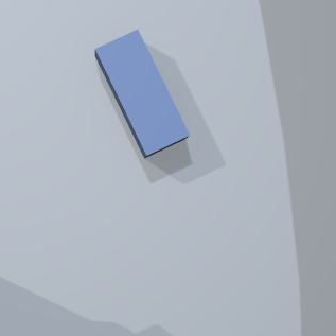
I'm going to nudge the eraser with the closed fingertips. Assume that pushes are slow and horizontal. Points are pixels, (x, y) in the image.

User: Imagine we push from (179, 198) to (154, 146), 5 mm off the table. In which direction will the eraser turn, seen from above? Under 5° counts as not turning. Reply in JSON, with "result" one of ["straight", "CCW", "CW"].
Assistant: {"result": "straight"}
